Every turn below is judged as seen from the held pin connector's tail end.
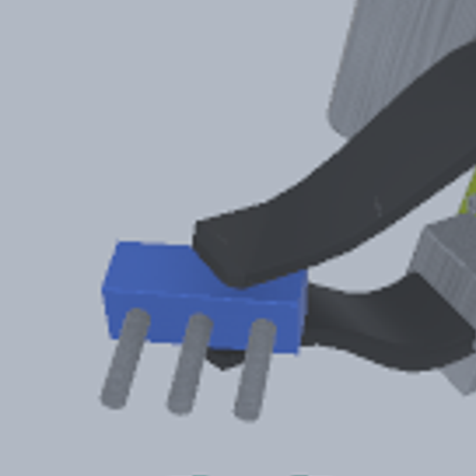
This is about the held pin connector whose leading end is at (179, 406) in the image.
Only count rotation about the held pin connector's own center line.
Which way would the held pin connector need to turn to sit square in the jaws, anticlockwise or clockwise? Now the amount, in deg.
anticlockwise, 12°

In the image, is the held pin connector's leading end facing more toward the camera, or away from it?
toward

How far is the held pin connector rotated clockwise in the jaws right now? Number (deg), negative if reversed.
12
